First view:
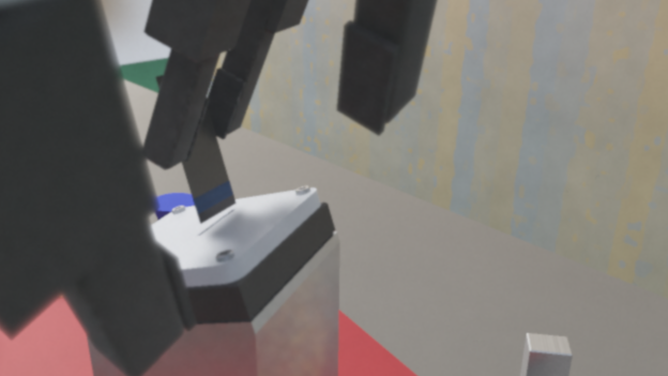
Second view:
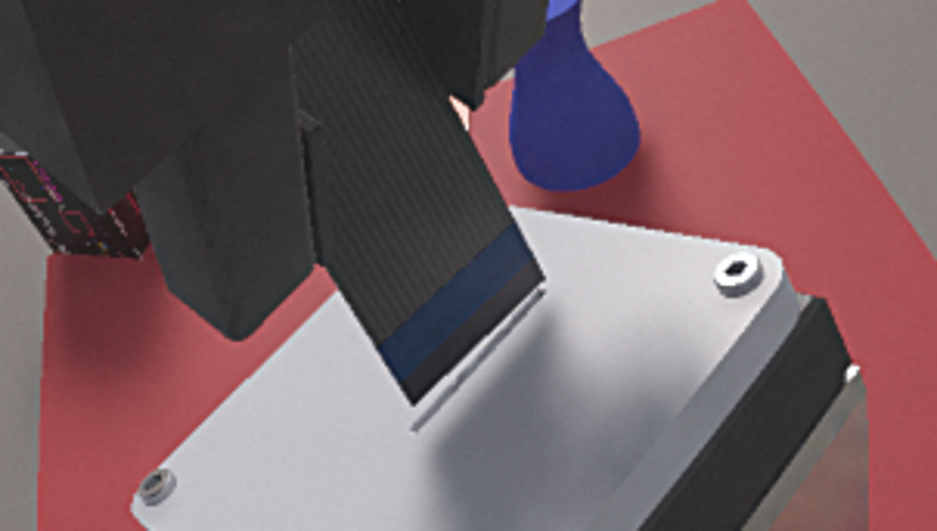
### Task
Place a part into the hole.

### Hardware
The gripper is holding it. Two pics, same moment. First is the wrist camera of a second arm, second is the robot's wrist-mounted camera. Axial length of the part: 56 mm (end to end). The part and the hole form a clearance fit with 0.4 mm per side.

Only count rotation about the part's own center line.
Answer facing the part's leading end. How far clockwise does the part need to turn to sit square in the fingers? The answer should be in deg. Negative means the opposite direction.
2.7

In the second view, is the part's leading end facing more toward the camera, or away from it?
away
